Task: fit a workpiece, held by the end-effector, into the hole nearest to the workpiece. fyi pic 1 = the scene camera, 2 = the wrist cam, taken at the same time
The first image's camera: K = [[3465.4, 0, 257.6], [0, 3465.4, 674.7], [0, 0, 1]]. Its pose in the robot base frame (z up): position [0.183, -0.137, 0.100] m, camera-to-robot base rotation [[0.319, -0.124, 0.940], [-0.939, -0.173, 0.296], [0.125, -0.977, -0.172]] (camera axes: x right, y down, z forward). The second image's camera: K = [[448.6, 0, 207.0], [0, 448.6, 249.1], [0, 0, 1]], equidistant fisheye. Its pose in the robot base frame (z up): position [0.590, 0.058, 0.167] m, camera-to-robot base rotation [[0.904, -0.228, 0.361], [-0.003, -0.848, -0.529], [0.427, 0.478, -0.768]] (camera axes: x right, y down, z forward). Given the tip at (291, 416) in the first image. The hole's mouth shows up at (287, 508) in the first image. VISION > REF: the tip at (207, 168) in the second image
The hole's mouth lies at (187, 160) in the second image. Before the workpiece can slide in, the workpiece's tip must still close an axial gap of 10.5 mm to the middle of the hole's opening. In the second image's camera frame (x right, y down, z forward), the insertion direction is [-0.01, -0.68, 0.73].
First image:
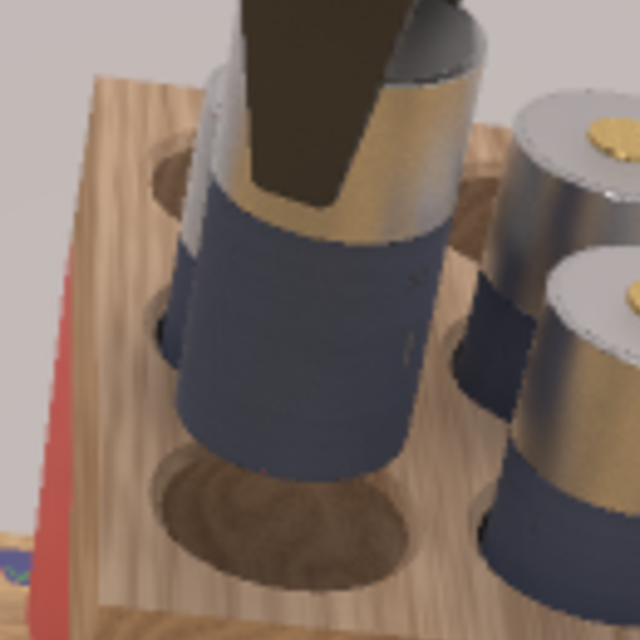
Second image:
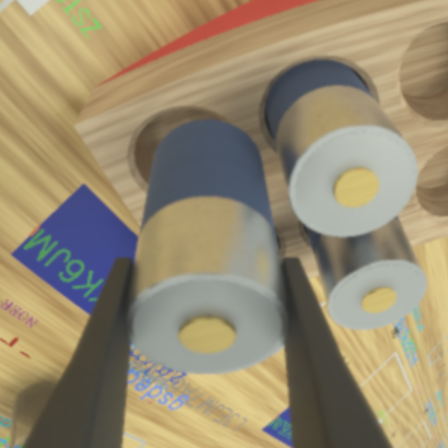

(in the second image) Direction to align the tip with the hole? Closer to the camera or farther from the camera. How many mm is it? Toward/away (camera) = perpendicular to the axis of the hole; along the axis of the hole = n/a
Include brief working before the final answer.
The second image: tip at (207, 168), hole at (187, 160)
The first image: tip at (291, 416), hole at (287, 508)
Let g be the gap along the axis, d the offset away from the second image's camera, and s the offset to the right in the second image
s ≈ 6.4 mm
In the second image it looks 2.1 mm out along the axis: 0.52 g + 0.85 d - 0.04 s = 2.1
In the first image it looks 12.7 mm out along the axis: 0.83 g - 0.14 d + 0.54 s = 12.7
Solving: g = 10.5 mm, d = -3.7 mm
Answer: farther, 3.7 mm
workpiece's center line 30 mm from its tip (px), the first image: (325, 230)
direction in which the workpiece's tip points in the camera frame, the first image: [-0.14, 0.79, 0.60]
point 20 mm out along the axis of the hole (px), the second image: (185, 196)
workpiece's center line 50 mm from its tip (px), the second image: (207, 291)
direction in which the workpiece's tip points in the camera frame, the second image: [0.00, -0.67, 0.74]
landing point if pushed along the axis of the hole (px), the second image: (207, 150)
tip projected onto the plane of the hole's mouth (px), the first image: (279, 478)
